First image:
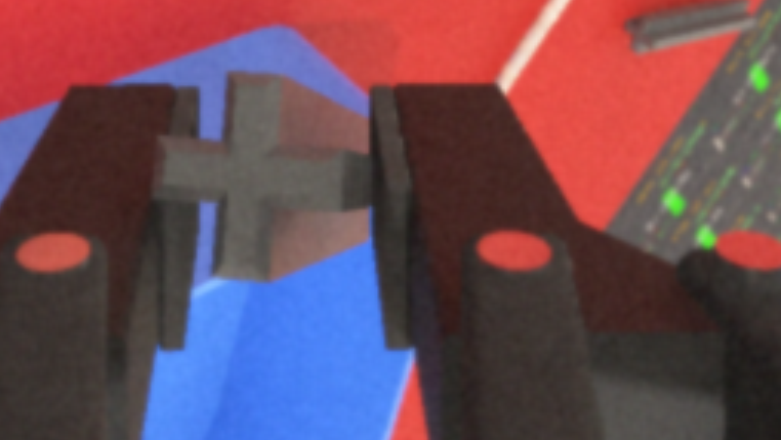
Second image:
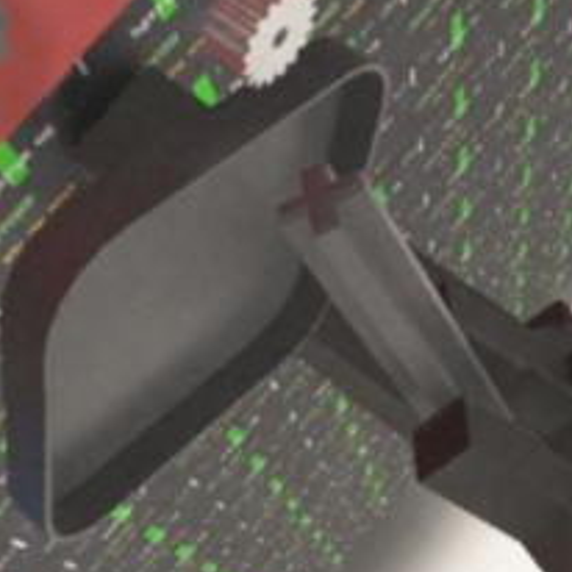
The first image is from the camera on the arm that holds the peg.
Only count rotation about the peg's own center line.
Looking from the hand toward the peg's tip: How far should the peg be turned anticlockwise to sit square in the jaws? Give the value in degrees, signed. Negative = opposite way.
4

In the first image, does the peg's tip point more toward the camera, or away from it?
Away
